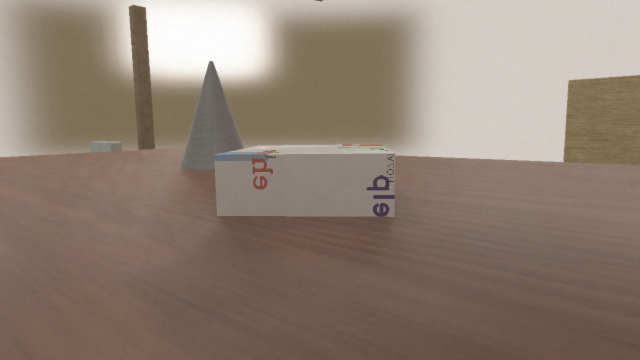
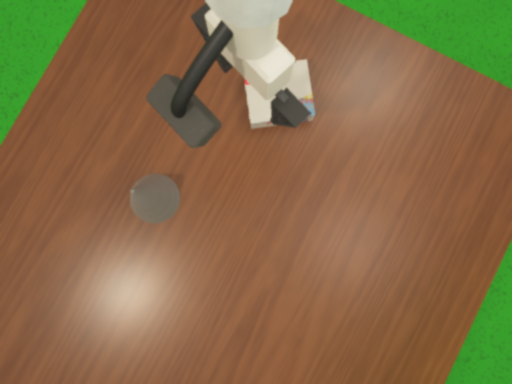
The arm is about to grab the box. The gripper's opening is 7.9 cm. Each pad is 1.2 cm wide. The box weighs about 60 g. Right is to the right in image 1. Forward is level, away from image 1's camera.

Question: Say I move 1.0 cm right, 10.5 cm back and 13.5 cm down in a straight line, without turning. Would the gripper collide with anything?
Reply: Yes
